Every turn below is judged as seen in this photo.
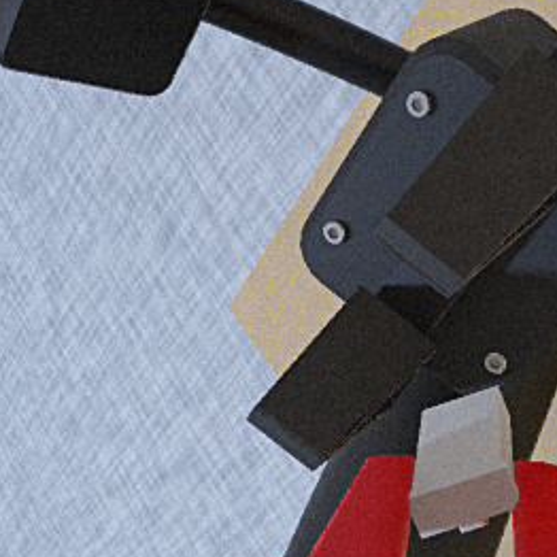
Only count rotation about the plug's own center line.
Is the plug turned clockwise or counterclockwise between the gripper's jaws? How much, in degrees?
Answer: Counterclockwise, 23°
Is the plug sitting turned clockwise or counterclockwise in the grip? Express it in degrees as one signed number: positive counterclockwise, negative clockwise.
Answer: 23
